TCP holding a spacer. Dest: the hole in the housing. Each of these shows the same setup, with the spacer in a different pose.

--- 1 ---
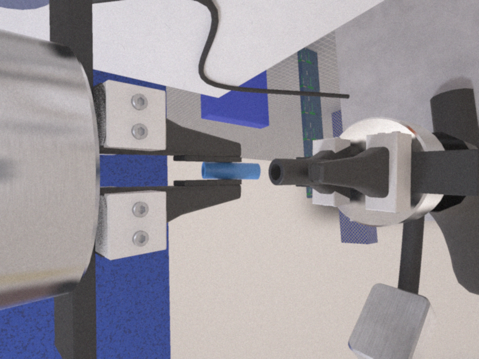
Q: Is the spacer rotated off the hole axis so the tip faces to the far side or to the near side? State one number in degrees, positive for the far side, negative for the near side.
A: -9
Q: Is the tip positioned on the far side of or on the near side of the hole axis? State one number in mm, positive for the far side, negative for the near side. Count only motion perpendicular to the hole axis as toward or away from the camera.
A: 1
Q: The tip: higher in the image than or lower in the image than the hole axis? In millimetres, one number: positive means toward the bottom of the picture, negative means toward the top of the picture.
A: 0
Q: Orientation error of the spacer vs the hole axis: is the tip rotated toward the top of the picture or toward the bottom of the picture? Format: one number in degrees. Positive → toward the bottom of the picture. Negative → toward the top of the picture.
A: 1
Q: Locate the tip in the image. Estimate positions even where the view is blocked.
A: (257, 171)
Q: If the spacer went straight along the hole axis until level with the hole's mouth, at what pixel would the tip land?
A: (273, 171)
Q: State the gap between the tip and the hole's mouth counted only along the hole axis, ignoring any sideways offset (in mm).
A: 9

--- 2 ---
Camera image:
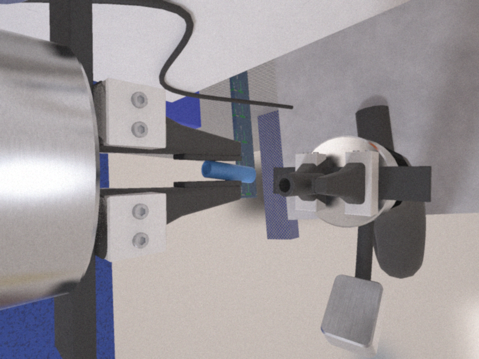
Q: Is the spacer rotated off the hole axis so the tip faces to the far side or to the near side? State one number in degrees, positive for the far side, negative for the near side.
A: -1
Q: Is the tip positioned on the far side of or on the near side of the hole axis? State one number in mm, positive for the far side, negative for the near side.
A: -3
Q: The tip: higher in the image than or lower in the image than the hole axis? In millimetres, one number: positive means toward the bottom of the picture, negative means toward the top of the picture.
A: -6
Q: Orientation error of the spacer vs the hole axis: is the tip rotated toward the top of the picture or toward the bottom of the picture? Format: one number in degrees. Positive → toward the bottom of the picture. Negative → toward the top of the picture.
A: 7
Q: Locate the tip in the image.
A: (250, 175)
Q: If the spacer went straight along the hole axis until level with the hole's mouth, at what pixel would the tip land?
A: (288, 174)
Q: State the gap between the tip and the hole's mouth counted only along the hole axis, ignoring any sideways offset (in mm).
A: 30

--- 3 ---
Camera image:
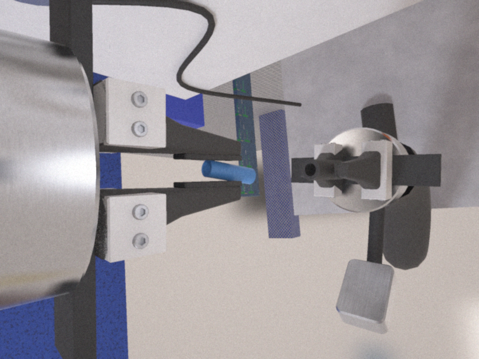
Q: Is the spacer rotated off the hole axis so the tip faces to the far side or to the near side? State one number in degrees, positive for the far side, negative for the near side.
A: -1
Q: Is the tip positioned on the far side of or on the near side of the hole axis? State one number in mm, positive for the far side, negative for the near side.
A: -4
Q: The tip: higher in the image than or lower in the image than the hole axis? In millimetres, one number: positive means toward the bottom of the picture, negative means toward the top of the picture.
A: 3
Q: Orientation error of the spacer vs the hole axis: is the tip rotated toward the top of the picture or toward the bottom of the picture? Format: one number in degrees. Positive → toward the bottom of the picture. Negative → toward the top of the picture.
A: 8
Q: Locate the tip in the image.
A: (250, 176)
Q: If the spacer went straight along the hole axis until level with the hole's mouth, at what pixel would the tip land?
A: (315, 175)
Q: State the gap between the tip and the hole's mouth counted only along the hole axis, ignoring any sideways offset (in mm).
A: 56

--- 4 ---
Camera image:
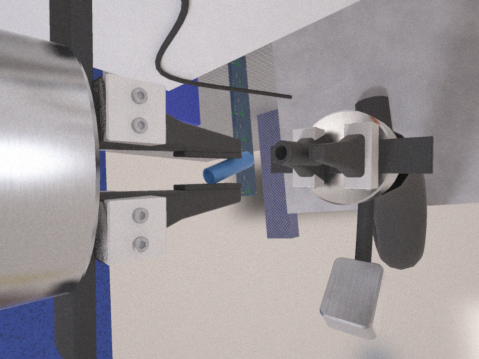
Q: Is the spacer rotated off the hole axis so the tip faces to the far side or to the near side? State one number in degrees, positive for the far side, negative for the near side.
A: 4
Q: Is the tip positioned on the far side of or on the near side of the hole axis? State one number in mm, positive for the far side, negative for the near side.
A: 0
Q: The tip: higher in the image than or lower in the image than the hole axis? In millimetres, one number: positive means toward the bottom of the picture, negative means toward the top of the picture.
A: 4
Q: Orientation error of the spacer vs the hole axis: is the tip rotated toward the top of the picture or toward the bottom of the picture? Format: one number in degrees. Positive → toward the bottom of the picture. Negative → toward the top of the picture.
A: -18
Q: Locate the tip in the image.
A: (247, 159)
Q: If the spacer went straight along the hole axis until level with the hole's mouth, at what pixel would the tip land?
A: (280, 160)
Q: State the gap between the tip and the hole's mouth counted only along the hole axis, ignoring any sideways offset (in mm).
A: 24

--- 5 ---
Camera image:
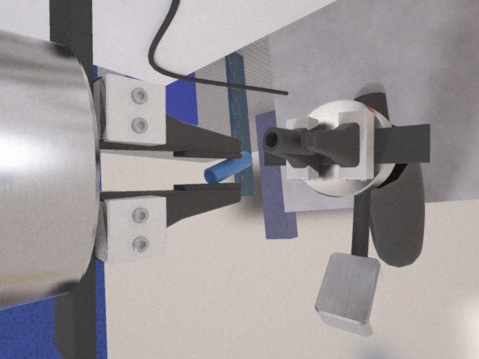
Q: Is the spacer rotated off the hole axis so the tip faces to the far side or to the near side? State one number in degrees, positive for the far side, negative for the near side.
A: 10
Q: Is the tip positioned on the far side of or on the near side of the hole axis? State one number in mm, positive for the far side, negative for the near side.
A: 1
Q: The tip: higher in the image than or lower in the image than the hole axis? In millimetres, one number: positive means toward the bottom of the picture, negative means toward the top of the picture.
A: 10
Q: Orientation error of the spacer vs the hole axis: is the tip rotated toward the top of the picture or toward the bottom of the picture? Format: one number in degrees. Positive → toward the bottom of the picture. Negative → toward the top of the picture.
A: -18
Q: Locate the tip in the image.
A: (246, 158)
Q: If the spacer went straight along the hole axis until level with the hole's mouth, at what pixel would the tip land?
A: (268, 159)
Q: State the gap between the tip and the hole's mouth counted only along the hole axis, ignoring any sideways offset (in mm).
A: 16
